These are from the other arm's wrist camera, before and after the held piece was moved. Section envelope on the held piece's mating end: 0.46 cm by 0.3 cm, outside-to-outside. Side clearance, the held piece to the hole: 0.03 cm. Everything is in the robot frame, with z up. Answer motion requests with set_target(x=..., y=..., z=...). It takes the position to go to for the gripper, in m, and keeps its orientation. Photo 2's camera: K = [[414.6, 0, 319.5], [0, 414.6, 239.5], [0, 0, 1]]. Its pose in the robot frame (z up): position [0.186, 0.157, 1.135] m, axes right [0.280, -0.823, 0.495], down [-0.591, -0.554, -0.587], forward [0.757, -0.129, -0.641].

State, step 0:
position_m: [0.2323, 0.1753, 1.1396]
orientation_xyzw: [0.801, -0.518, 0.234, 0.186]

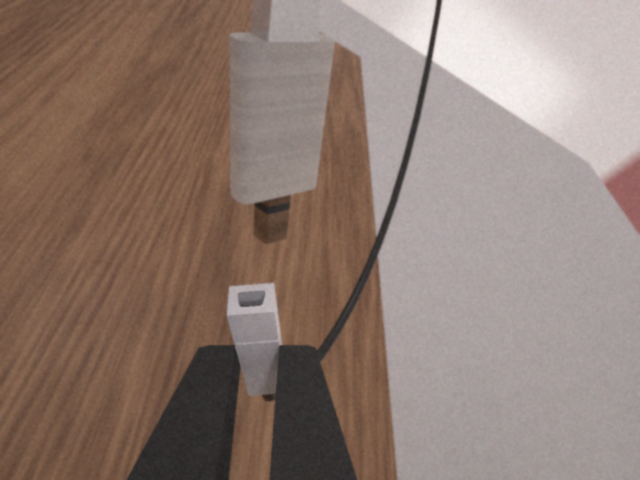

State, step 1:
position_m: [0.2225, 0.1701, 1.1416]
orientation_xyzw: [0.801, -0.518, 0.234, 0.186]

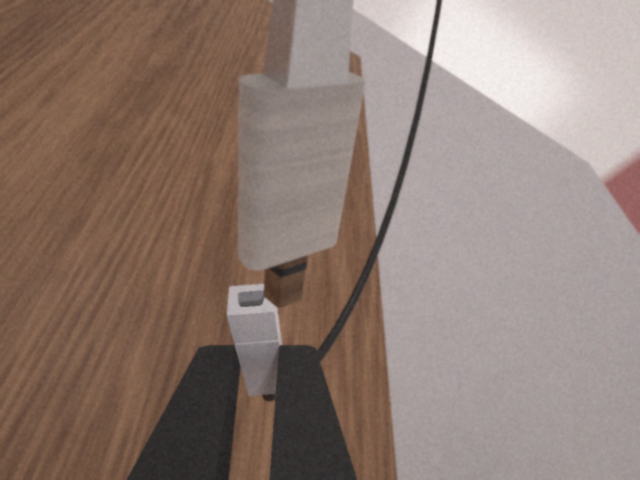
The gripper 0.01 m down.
set_target(x=0.2225, y=0.1701, z=1.1316)
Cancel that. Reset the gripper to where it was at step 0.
set_target(x=0.2323, y=0.1753, z=1.1396)
